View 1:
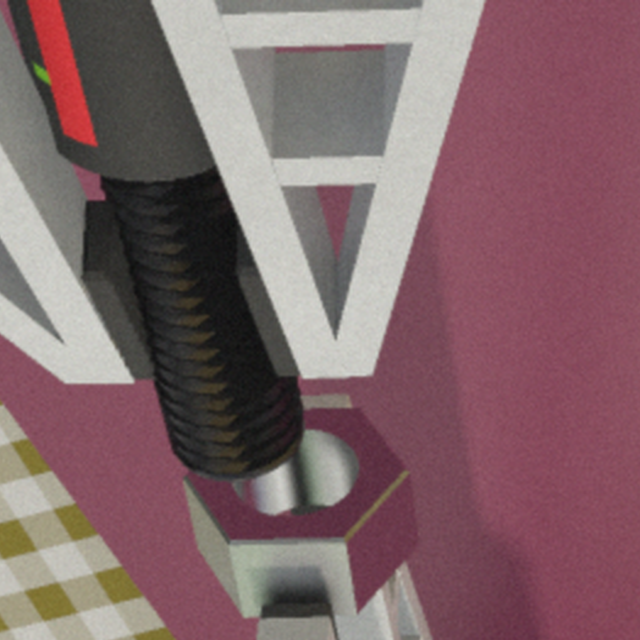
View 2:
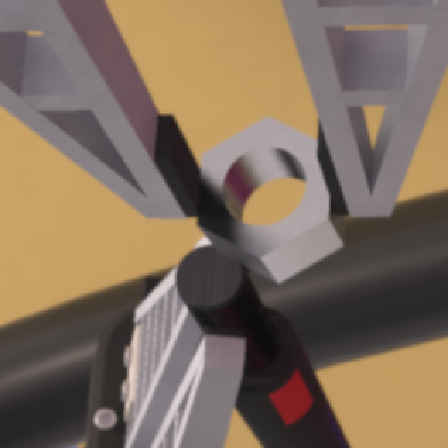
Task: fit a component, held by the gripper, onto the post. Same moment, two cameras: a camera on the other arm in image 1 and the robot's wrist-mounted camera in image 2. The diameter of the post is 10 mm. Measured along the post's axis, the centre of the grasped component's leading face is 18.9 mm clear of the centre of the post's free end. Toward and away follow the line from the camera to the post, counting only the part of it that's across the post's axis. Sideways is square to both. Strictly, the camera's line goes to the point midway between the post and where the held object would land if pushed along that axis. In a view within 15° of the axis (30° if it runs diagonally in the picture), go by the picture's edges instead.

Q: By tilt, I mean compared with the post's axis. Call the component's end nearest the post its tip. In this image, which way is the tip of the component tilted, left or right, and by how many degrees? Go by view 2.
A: Right, 4.6 degrees
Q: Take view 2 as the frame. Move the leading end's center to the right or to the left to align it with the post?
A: Left
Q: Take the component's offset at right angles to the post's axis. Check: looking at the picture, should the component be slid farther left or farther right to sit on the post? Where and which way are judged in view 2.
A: Farther left
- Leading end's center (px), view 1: (295, 472)
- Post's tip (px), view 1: (238, 434)
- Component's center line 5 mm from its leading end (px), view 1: (303, 516)
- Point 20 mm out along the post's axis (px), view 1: (279, 609)
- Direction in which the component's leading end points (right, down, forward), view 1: [-0.03, -0.67, -0.75]
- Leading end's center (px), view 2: (282, 215)
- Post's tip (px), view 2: (209, 275)
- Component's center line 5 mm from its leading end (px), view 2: (271, 198)
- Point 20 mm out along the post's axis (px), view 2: (173, 215)
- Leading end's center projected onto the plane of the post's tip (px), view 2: (306, 272)
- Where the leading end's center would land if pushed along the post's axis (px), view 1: (259, 302)
